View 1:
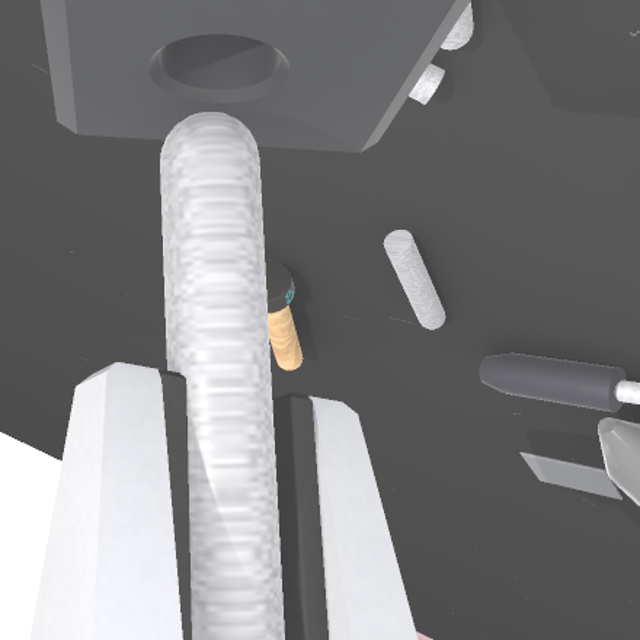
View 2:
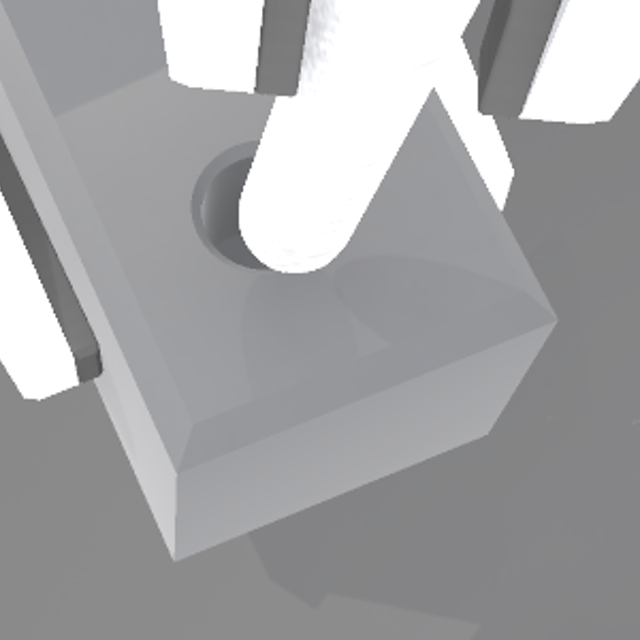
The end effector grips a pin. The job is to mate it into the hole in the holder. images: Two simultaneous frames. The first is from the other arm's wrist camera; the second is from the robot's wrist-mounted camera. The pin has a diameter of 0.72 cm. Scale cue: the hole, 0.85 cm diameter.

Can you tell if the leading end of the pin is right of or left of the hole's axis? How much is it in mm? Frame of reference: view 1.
1 mm left
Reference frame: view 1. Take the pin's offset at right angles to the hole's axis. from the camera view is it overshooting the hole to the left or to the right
to the left
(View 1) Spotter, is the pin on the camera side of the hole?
No
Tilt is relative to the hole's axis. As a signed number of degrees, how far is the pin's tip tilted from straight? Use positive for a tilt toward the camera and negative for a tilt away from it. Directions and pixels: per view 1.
+5°
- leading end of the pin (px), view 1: [207, 115]
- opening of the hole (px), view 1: [218, 71]
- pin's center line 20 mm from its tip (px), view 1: [219, 387]
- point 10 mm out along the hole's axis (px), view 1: [211, 204]
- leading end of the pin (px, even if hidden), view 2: [284, 239]
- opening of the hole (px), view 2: [265, 206]
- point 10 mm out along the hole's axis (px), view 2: [278, 117]
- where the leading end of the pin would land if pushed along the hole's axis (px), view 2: [282, 253]
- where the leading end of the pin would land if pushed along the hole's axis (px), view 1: [208, 94]
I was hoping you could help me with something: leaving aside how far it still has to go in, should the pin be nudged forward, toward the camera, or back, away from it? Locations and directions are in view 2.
back
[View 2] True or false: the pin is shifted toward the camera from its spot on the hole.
True
